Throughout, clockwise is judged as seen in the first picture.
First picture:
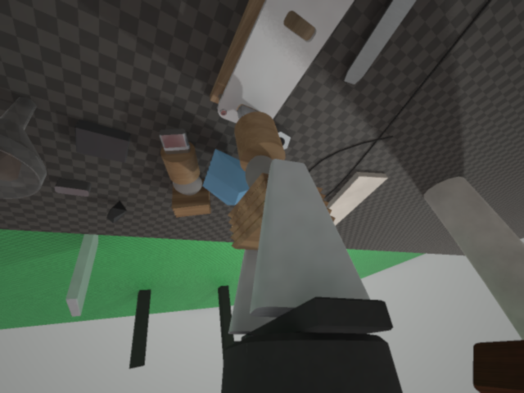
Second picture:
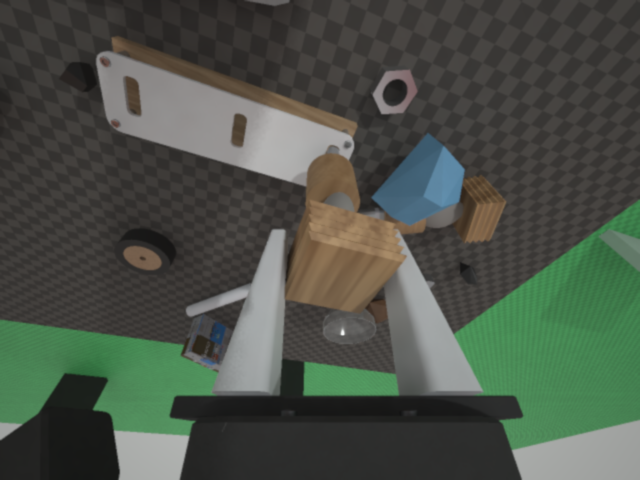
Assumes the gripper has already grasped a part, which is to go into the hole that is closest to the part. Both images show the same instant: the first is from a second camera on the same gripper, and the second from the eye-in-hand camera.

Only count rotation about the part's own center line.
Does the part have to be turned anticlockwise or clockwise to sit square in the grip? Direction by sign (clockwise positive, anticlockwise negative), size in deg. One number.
-19
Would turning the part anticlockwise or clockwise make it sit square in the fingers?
anticlockwise
